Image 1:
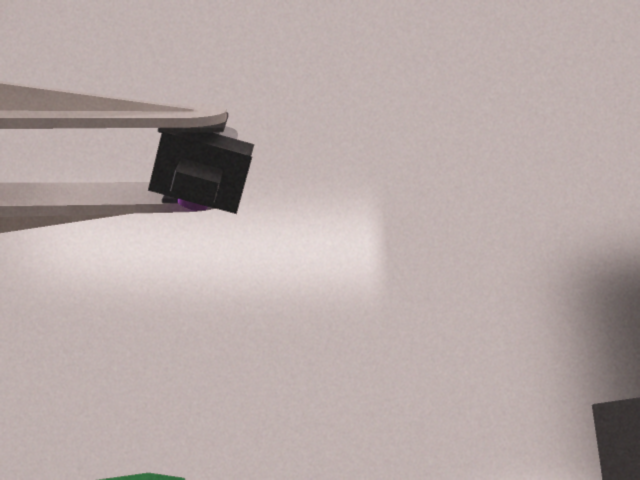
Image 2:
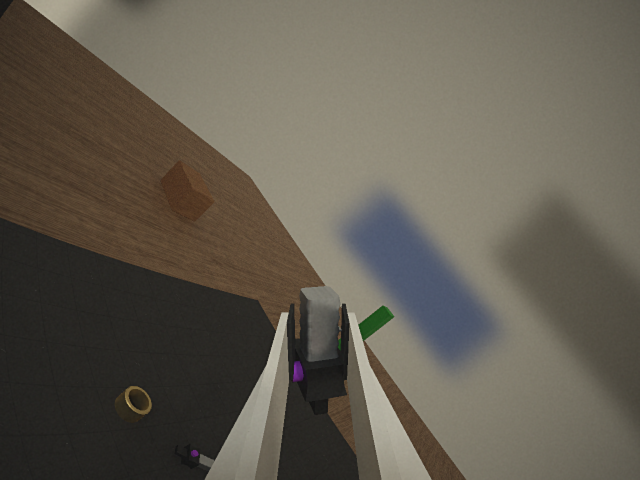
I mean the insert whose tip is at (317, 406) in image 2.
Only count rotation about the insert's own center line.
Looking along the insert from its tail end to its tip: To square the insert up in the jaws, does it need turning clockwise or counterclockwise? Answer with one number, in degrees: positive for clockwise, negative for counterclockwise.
16
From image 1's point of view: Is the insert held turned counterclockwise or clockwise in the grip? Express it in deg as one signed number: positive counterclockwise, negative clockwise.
-16
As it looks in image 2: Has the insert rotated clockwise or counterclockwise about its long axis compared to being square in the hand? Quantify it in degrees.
Counterclockwise, 16 degrees
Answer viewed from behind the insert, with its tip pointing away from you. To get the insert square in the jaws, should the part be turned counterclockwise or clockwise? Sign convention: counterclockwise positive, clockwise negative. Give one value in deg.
-16
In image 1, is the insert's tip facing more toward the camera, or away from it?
Toward
